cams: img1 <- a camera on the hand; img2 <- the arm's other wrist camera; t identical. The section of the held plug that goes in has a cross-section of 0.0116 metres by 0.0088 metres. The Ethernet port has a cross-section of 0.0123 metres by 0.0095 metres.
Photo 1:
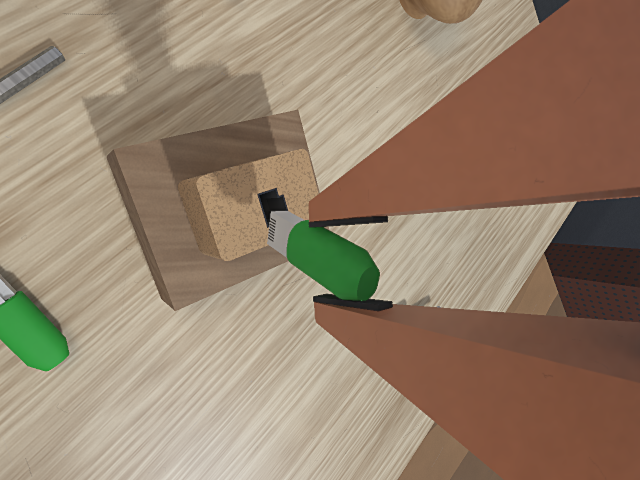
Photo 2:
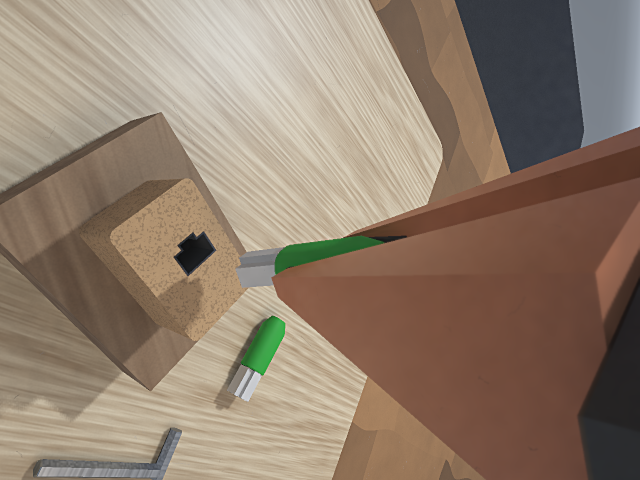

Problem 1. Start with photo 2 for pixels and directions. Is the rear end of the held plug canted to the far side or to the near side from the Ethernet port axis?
far side
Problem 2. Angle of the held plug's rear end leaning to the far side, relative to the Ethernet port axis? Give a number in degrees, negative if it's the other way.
11.5
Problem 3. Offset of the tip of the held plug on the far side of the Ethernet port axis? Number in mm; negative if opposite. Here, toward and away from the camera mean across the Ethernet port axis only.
9
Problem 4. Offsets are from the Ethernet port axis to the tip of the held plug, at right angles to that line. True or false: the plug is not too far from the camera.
False
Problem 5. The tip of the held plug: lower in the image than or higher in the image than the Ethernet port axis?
lower
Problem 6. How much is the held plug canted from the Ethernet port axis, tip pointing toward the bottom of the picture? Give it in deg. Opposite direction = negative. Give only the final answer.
13.3
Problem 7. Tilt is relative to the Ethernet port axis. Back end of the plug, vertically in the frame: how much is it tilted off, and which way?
13.3°, up
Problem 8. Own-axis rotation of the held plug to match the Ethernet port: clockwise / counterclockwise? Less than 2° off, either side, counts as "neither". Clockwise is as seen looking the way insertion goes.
counterclockwise
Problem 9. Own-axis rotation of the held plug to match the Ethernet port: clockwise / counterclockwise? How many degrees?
counterclockwise, 16.6°
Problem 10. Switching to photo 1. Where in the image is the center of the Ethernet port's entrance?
(271, 207)
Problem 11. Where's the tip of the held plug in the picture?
(276, 227)
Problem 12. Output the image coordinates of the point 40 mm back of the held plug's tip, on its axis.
(354, 274)
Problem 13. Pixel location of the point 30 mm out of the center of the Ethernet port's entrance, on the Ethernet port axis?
(313, 207)
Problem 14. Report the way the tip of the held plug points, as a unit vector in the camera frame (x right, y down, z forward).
[-0.60, -0.35, 0.72]
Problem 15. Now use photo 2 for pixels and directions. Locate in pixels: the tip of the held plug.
(248, 270)
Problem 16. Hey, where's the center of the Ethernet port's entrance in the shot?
(195, 253)
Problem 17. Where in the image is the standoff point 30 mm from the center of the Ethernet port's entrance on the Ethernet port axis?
(252, 264)
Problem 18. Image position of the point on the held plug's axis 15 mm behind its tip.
(287, 266)
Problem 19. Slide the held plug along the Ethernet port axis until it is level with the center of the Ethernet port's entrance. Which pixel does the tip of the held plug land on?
(217, 264)
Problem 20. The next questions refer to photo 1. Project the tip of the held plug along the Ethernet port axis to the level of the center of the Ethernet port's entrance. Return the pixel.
(255, 225)
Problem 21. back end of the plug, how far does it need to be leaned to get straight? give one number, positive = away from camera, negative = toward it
-6.1°
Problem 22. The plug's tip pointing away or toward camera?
toward
